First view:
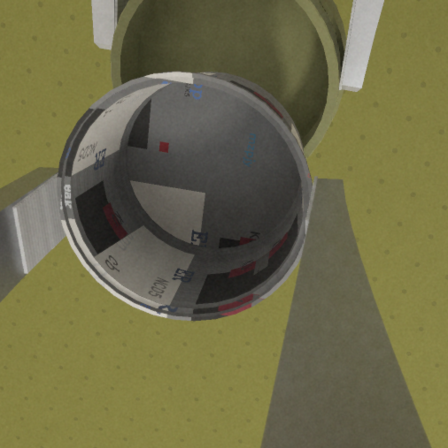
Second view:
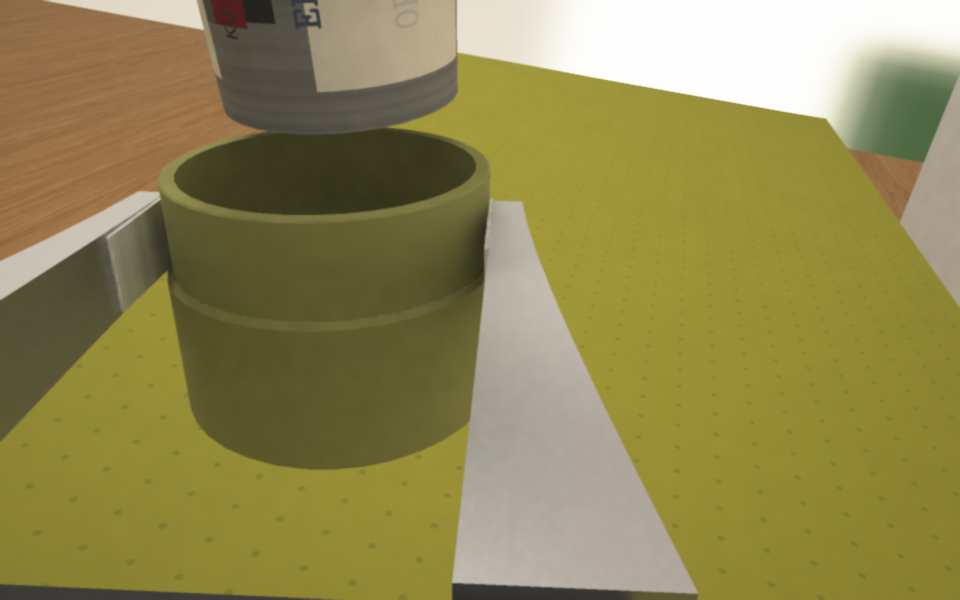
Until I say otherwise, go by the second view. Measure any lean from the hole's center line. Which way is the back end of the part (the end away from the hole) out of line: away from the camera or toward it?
Toward it
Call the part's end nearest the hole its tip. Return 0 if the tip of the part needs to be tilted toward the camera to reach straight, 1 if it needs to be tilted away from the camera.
0
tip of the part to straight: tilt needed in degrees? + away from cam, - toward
-5°
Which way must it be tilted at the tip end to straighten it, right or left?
left
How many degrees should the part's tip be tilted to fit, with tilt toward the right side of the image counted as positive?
-3°
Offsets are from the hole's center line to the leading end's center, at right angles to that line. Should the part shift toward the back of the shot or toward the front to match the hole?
Toward the front
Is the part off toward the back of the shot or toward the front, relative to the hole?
Toward the back
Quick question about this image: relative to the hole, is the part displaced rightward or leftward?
It's displaced rightward.
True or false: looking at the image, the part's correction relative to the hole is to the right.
False
